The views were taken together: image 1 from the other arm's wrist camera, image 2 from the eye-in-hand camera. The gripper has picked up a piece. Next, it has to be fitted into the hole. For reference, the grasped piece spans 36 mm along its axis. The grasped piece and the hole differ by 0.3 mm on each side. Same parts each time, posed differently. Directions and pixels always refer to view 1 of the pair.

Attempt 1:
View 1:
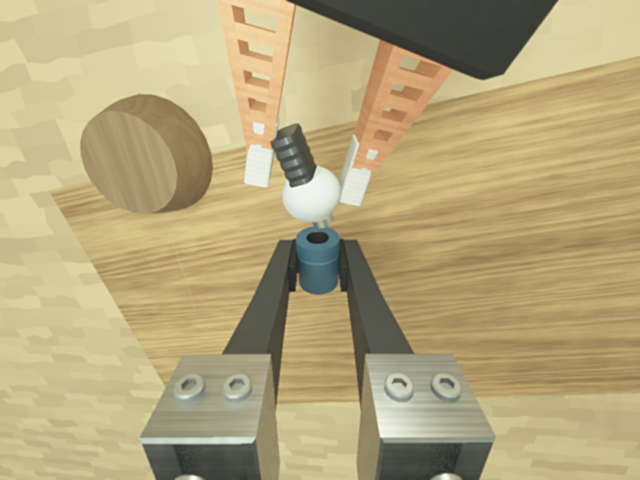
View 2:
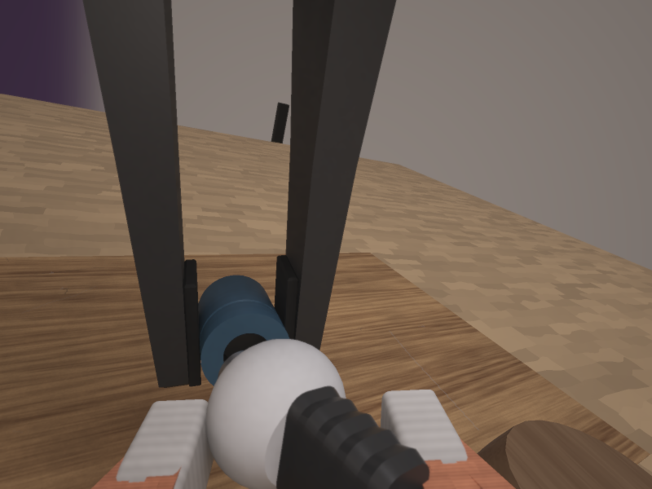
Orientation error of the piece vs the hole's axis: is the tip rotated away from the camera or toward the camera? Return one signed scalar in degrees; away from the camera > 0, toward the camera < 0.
1
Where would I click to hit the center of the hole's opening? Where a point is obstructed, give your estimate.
(317, 237)
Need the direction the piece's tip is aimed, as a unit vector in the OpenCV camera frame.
[0.35, 0.76, 0.54]

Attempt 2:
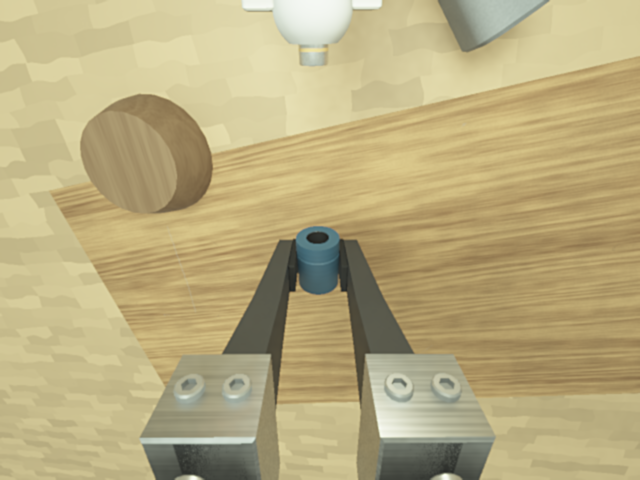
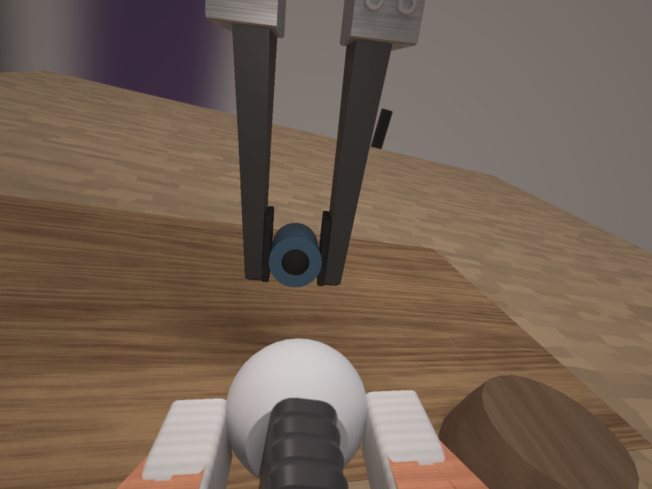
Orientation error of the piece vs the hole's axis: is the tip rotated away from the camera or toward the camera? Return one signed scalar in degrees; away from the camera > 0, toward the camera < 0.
0
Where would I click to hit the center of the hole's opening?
(317, 237)
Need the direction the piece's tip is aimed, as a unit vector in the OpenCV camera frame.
[0.01, 0.82, 0.57]

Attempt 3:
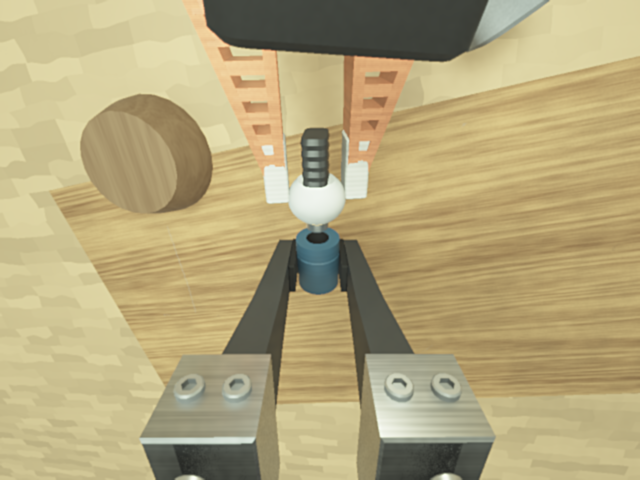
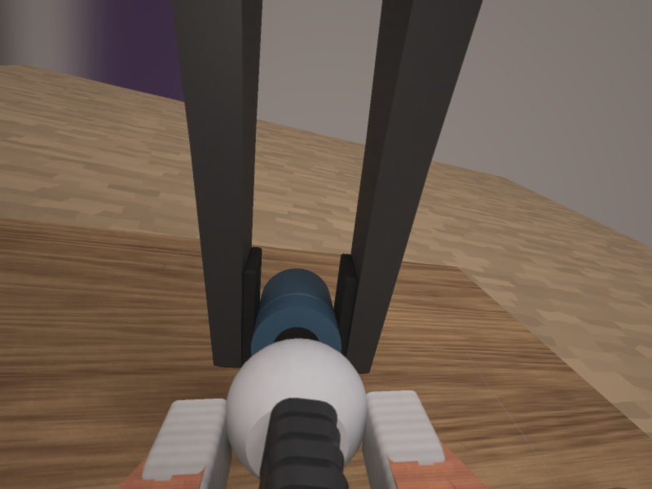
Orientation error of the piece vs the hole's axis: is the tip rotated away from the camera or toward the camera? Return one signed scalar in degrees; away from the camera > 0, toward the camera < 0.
0
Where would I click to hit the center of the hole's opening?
(317, 237)
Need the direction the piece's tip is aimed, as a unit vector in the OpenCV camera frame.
[0.02, 0.82, 0.57]

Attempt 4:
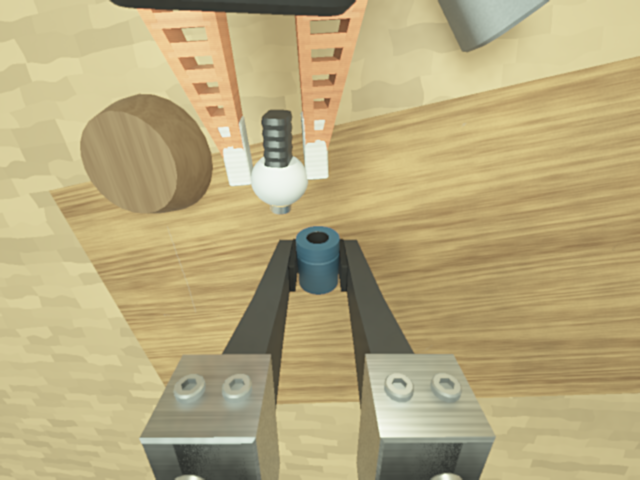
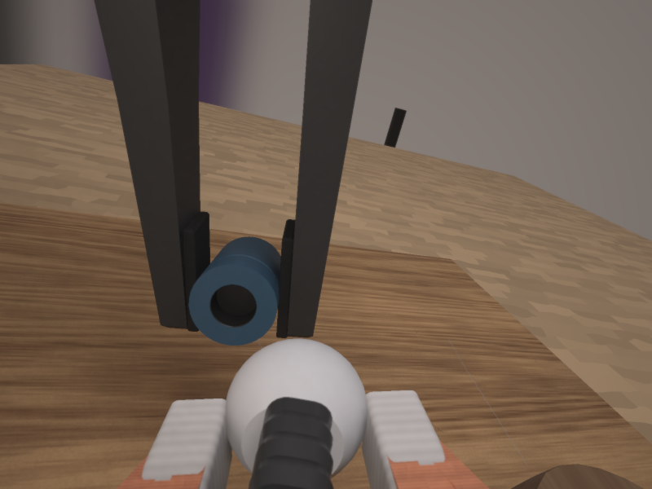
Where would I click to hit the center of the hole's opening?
(317, 237)
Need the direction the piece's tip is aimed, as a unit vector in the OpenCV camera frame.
[-0.03, 0.82, 0.57]
